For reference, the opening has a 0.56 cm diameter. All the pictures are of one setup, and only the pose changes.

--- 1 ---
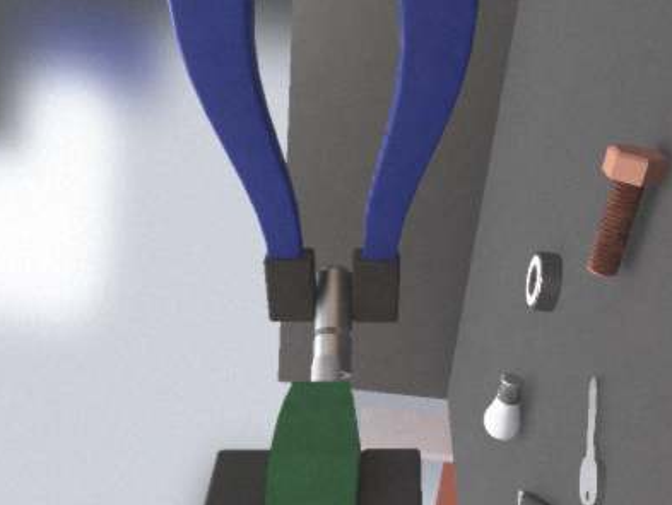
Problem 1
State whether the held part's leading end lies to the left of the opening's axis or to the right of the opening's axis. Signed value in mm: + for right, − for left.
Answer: -1.2
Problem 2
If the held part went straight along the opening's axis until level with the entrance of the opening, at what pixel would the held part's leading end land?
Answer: x=326, y=356

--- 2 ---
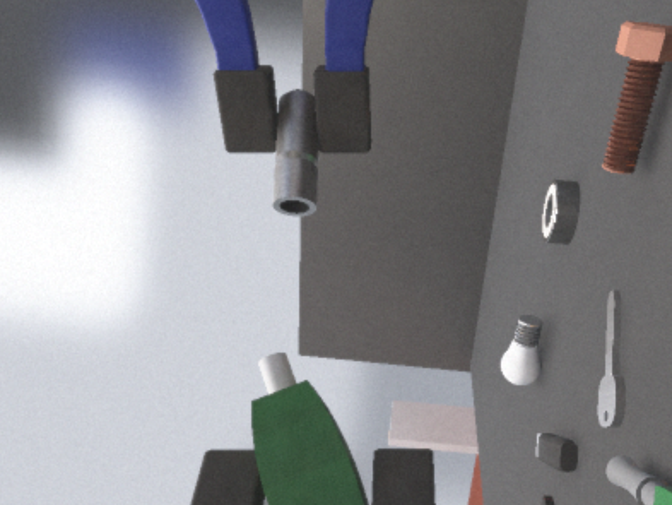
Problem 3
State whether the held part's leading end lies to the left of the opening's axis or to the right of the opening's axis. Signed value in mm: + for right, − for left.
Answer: -2.5
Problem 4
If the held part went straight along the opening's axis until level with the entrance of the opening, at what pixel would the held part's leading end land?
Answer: x=280, y=208

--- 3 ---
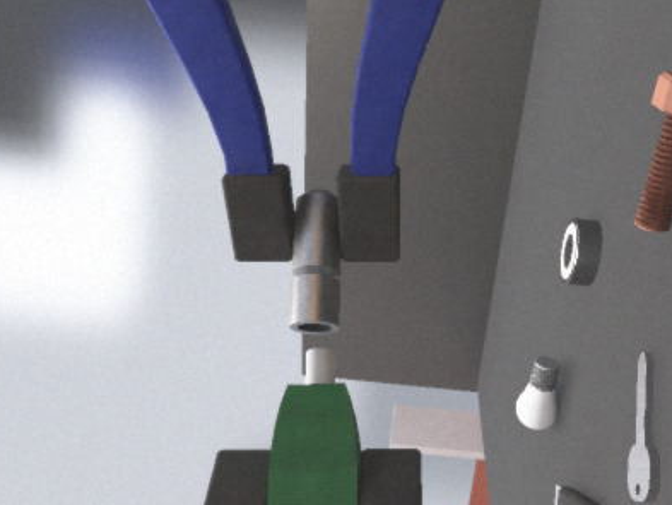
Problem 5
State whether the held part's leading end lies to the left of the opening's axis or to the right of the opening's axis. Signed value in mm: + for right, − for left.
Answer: +1.2
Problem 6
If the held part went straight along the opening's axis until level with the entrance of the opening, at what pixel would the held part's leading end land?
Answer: x=320, y=342

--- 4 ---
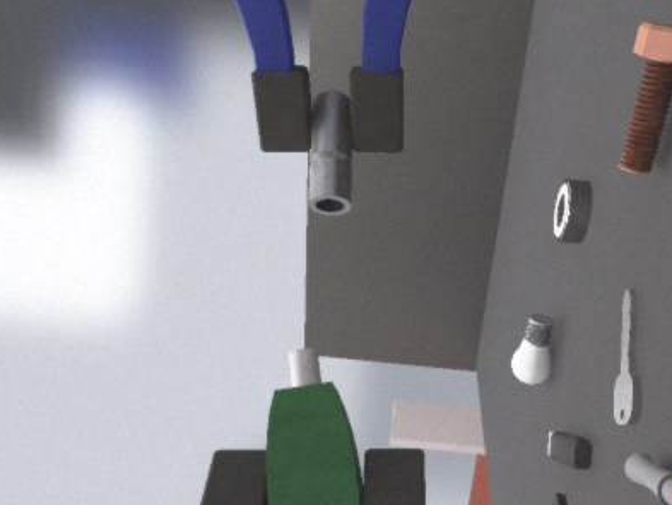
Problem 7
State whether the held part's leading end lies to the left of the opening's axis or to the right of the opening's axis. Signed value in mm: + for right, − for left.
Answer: -3.8
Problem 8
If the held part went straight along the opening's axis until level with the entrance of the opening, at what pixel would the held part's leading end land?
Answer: x=309, y=204

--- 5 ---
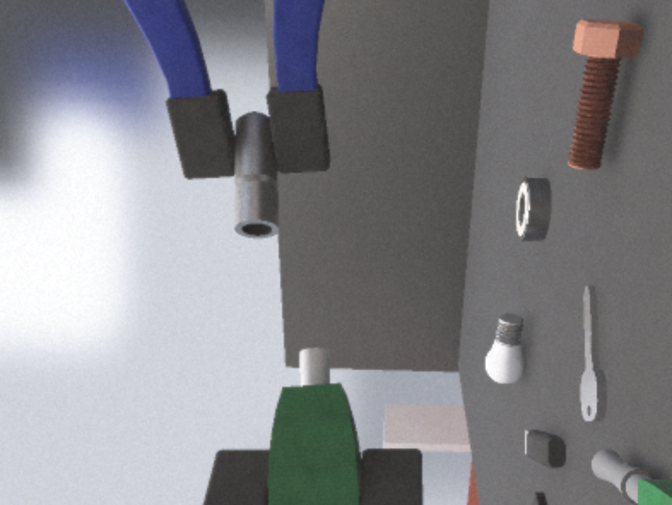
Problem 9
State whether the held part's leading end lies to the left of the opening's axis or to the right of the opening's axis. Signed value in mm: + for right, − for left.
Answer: +9.8
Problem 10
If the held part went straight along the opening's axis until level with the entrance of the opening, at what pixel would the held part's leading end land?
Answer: x=310, y=225

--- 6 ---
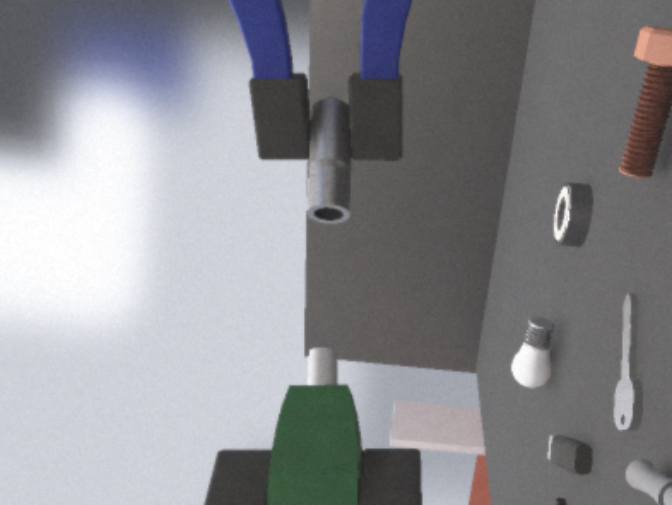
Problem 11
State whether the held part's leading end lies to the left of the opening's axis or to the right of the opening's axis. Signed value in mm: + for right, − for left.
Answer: 0.0
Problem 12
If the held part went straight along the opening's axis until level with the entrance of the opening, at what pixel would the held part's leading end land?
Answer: x=328, y=214

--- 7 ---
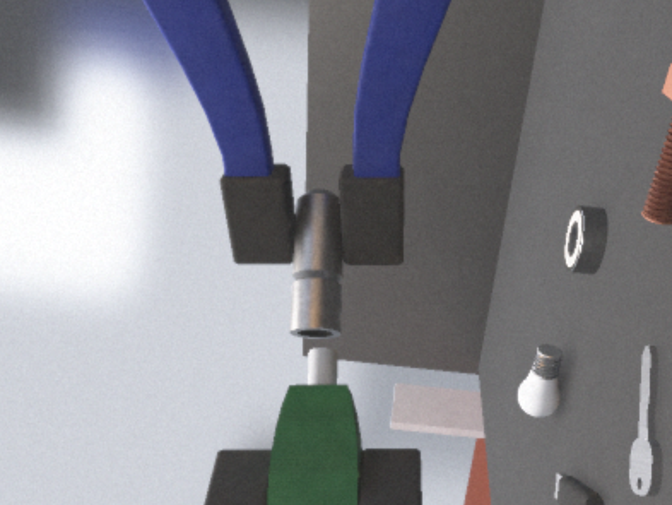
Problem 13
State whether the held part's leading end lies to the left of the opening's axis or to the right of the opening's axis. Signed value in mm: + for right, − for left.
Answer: +1.5
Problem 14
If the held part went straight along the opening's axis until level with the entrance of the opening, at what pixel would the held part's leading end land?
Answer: x=323, y=347

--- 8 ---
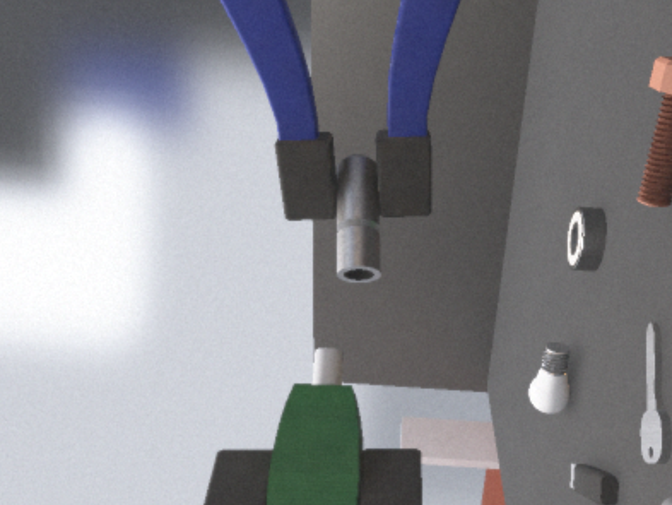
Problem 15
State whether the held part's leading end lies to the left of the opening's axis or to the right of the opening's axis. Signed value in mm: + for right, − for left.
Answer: -5.3
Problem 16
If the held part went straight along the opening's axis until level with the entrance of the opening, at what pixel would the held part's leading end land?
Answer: x=329, y=276
